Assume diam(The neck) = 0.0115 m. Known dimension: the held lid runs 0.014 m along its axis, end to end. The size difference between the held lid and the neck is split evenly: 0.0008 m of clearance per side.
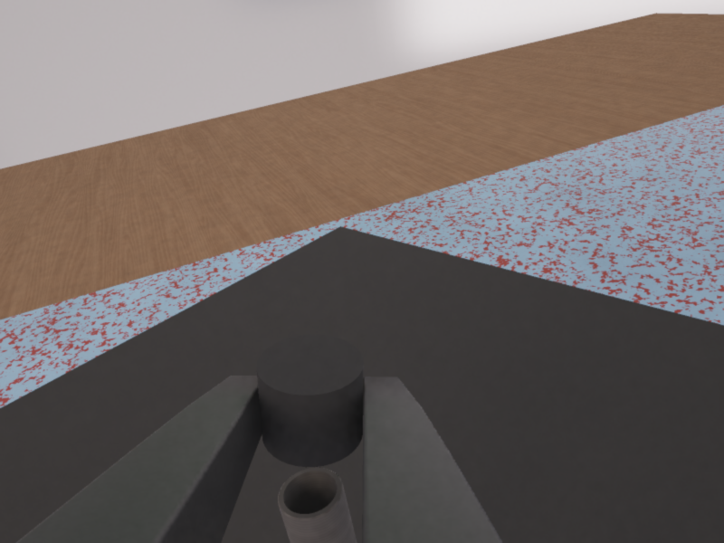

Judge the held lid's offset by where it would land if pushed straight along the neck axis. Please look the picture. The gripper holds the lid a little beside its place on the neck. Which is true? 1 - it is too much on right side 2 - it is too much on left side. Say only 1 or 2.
1
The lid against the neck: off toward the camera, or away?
away
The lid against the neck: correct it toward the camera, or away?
toward the camera
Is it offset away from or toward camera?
Away
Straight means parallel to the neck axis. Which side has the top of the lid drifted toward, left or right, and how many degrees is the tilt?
Right, 10°
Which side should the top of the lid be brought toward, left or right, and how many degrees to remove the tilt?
Left, 10°
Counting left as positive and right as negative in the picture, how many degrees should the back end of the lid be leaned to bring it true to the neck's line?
10°
